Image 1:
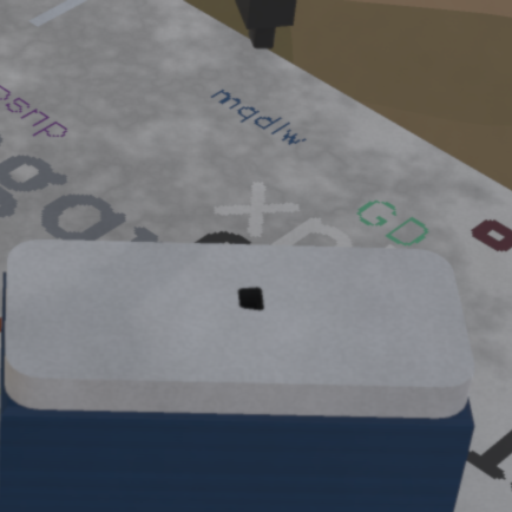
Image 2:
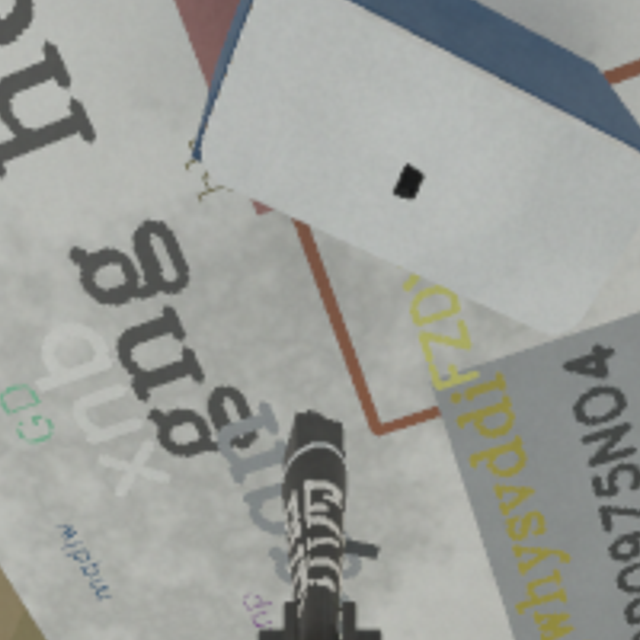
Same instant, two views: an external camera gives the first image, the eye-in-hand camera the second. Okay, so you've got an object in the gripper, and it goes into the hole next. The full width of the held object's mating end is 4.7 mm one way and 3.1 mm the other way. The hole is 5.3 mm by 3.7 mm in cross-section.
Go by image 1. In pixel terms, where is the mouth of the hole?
(250, 298)
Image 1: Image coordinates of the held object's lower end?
(260, 40)
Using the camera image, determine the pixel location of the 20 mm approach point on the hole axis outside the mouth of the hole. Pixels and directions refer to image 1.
(265, 194)
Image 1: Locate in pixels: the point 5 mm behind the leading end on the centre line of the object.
(263, 13)
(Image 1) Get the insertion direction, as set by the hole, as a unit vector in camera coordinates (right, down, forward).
[-0.05, 0.74, 0.67]
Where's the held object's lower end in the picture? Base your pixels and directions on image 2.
(312, 423)
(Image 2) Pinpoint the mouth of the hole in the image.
(409, 183)
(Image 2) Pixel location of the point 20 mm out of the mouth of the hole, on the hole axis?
(417, 227)
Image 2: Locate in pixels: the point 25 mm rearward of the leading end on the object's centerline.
(314, 505)
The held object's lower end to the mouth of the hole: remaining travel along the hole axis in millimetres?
23.5 mm
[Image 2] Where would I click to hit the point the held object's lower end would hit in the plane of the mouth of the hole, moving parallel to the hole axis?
(313, 358)
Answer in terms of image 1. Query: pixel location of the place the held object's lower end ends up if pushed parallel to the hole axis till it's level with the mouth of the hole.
(245, 161)
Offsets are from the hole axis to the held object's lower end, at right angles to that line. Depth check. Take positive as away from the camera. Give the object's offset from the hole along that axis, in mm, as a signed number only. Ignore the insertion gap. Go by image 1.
+32.4
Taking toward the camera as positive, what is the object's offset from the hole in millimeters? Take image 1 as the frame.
-32.4 mm
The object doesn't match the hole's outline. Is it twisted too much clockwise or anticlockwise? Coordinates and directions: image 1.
anticlockwise
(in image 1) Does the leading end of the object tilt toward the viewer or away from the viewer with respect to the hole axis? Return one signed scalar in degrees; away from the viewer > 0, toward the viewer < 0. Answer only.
+1
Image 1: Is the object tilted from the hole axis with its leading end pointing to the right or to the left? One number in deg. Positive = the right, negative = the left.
0
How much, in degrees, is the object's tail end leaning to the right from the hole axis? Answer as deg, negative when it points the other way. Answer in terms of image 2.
+1
